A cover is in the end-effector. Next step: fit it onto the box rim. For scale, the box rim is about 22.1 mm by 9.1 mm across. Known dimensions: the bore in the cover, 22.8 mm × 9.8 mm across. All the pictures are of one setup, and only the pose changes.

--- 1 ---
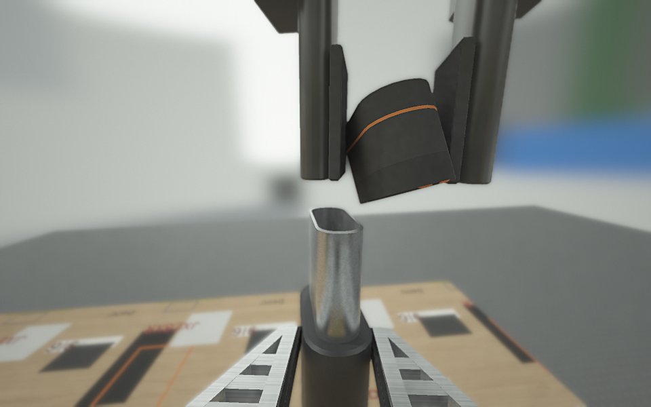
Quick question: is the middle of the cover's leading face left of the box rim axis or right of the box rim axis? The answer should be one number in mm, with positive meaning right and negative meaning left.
14.2
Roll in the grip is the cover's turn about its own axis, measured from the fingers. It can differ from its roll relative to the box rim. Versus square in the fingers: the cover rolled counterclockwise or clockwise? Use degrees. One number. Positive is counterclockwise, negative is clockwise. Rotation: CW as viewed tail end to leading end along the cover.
17
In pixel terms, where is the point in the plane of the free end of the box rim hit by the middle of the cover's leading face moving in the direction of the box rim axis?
(398, 216)

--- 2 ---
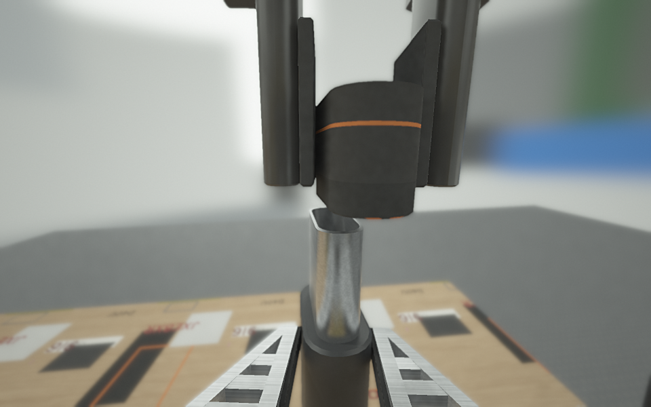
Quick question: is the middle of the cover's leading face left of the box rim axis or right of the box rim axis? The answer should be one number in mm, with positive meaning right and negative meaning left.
4.9
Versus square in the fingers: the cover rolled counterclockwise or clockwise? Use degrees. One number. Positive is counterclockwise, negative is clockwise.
10
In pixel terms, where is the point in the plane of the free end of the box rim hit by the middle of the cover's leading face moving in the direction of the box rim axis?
(356, 223)
